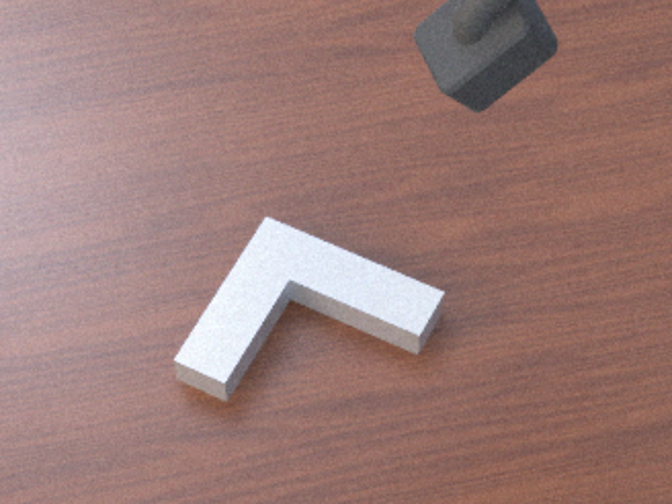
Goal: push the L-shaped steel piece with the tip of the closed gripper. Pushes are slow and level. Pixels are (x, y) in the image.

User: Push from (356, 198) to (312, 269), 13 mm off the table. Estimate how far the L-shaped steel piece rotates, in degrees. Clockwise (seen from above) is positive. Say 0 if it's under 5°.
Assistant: 0
